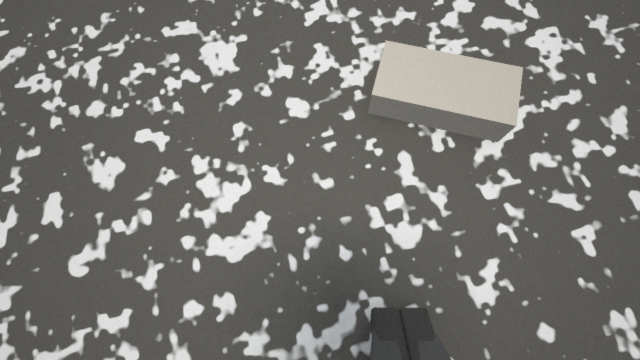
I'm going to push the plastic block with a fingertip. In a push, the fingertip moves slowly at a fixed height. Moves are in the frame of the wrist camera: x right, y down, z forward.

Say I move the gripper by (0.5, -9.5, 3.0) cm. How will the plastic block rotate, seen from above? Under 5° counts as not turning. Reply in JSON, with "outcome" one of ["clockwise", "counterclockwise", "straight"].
{"outcome": "clockwise"}

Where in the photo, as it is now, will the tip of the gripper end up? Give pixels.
(392, 57)
